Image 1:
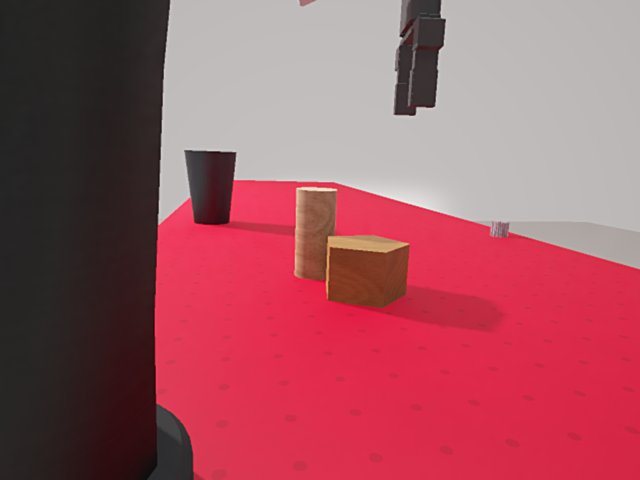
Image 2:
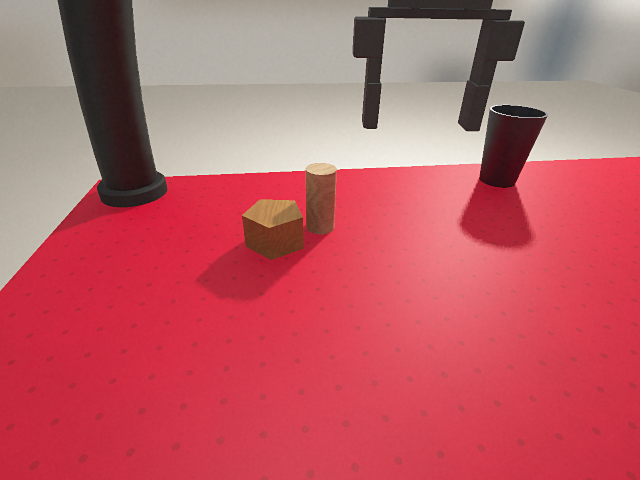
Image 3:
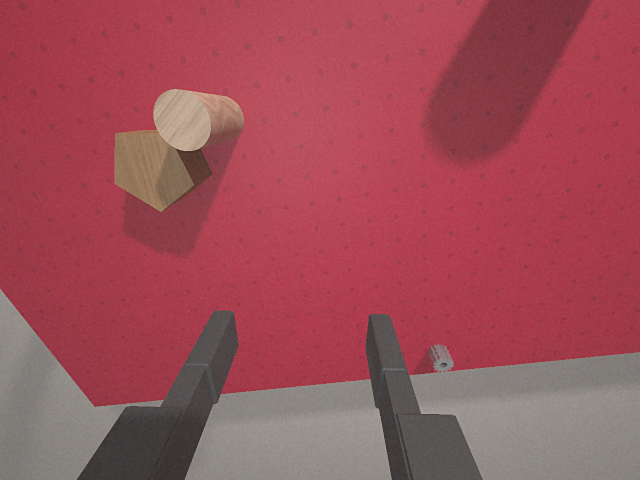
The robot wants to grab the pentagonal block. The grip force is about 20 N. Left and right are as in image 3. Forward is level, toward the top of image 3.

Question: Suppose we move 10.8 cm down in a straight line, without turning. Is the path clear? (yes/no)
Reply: yes
